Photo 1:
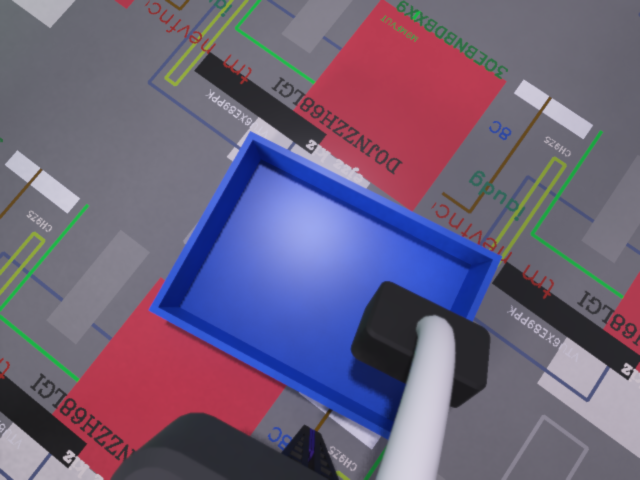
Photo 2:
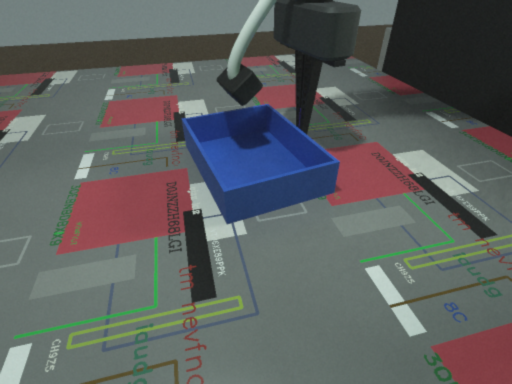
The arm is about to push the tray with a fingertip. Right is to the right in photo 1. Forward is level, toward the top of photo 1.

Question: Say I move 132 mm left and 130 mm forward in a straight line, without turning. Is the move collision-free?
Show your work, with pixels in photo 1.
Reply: Path of the gripper's tip: (309, 436) to (107, 225)
Height above the table: 8 mm to 8 mm
After 72 mm, a finger hits the tray at (228, 343).
Answer: No
